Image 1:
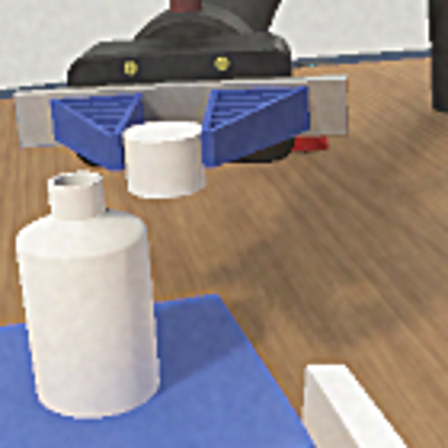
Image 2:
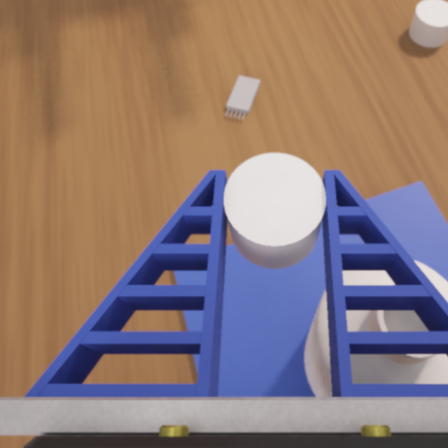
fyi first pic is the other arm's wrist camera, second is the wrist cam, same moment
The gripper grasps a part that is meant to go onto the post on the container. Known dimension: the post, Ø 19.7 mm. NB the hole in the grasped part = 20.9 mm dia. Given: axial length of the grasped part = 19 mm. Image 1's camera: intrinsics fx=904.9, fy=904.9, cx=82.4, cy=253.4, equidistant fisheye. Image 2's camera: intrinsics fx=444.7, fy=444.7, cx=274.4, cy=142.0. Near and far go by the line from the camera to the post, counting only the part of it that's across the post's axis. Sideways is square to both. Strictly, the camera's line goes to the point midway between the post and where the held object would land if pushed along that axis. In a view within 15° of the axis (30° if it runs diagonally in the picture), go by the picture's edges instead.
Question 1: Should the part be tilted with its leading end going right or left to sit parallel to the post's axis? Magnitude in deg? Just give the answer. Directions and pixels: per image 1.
0°

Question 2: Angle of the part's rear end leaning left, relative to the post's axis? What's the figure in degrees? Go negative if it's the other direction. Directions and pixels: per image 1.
0

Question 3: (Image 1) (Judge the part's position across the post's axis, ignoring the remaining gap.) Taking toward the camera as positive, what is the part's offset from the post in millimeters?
31 mm

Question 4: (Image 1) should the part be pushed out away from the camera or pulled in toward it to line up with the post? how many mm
pushed out away from the camera, 31 mm

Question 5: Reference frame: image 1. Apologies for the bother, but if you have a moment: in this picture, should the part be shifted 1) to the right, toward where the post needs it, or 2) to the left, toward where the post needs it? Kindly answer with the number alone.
2

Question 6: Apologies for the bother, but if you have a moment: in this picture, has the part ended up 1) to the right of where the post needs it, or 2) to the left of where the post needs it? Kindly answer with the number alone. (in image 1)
1
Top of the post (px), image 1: [74, 179]
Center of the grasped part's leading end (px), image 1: [167, 186]
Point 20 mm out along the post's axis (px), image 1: [68, 125]
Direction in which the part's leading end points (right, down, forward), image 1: [0.11, 0.92, 0.37]
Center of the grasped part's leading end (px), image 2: [274, 224]
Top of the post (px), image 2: [414, 317]
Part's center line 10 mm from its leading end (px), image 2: [274, 210]
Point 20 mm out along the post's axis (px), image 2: [437, 299]
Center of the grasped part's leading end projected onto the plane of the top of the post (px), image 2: [274, 230]
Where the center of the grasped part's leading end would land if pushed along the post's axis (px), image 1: [168, 198]

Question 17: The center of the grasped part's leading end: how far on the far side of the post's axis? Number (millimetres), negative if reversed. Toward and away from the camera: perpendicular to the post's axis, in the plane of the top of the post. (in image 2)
+5
